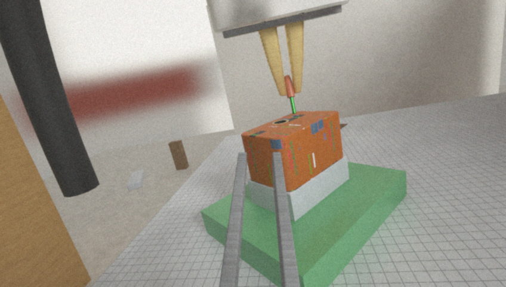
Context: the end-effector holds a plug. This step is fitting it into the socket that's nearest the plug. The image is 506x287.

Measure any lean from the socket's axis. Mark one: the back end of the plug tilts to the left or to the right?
left
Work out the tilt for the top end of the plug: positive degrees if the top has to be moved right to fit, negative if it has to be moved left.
+2°
